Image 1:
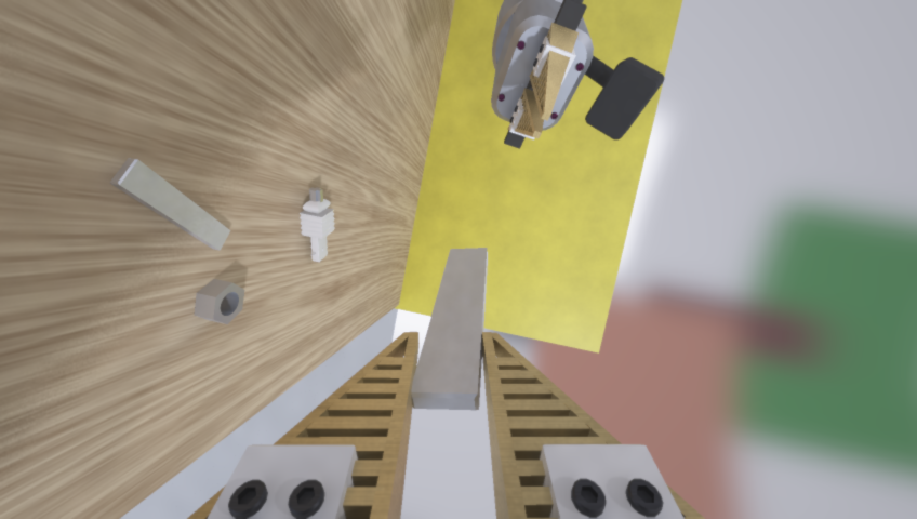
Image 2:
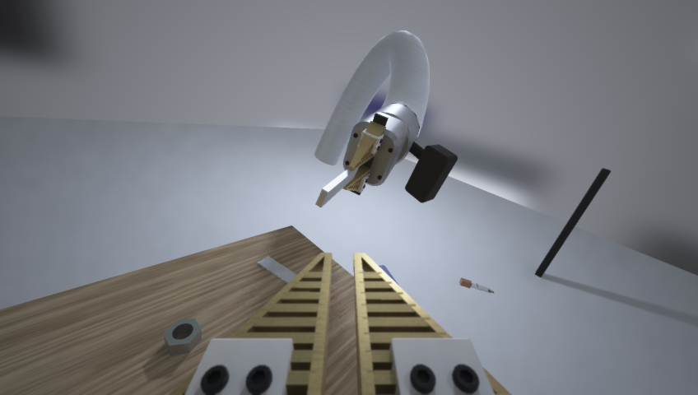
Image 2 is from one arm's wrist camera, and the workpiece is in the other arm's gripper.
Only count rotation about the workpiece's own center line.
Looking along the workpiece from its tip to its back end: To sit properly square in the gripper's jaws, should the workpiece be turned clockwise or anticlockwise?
anticlockwise
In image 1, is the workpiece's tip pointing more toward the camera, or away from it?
away
